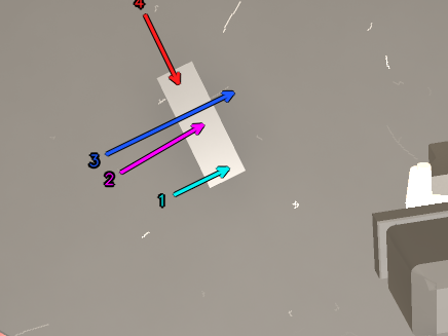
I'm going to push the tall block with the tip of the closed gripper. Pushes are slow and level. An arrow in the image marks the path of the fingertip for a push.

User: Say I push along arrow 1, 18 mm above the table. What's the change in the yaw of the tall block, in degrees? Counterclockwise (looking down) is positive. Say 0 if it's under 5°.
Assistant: 35
